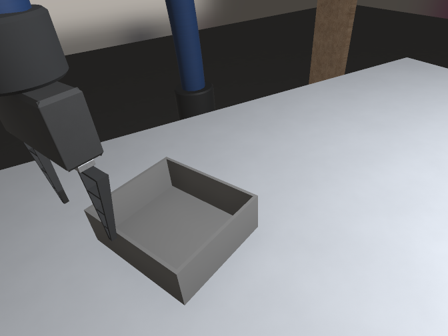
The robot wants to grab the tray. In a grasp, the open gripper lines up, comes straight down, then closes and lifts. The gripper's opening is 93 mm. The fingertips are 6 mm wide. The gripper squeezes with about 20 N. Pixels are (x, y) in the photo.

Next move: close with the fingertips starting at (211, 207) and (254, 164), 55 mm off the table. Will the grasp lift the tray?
No.
